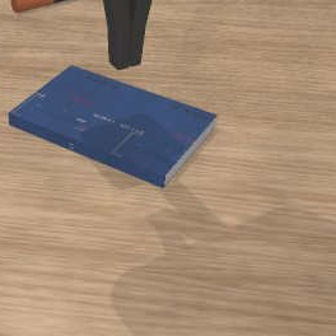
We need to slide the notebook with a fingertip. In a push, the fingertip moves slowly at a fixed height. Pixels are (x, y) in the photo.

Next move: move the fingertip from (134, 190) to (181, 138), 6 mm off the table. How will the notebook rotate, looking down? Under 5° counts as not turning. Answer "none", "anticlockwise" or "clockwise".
anticlockwise
